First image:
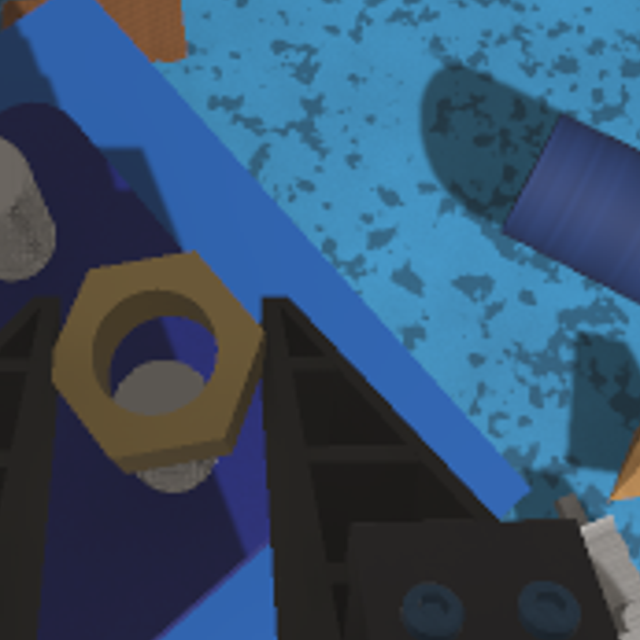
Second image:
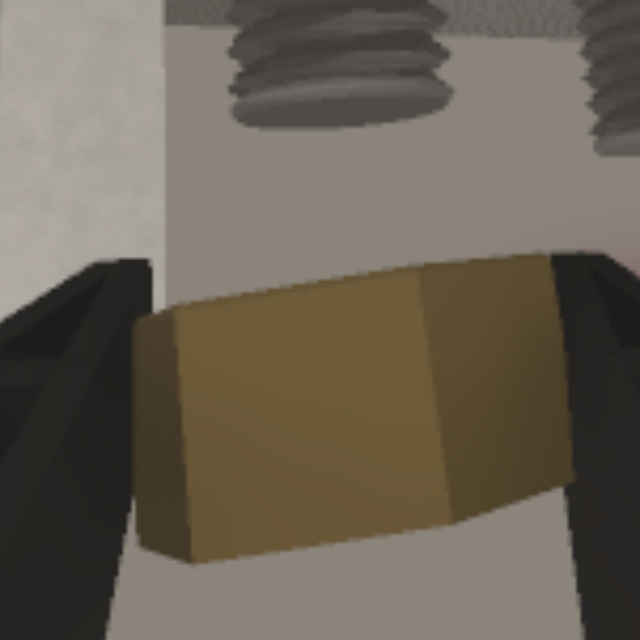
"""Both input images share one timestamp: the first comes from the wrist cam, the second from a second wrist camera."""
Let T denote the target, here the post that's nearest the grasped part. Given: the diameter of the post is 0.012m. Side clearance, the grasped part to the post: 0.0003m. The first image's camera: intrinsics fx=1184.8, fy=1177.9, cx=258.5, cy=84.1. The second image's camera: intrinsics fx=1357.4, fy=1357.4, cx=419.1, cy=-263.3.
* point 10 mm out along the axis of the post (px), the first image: (156, 391)
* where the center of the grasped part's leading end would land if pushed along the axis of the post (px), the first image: (171, 389)
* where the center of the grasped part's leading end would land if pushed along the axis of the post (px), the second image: (326, 121)
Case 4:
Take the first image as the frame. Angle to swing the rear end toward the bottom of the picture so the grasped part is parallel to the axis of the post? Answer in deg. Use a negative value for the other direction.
0
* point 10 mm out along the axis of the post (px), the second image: (354, 321)
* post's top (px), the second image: (342, 113)
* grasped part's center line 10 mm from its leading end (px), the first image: (154, 351)
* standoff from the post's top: 8 mm
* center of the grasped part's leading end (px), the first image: (167, 373)
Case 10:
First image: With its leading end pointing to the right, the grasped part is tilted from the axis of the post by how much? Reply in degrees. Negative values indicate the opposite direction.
4
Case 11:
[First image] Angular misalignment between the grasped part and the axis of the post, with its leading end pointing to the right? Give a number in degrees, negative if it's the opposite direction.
4
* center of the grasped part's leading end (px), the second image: (334, 286)
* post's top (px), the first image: (162, 409)
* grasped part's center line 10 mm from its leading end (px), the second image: (360, 507)
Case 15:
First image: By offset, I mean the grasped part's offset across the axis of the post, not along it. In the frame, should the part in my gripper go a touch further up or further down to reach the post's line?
down
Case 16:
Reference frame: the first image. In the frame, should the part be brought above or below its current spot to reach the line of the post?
Below
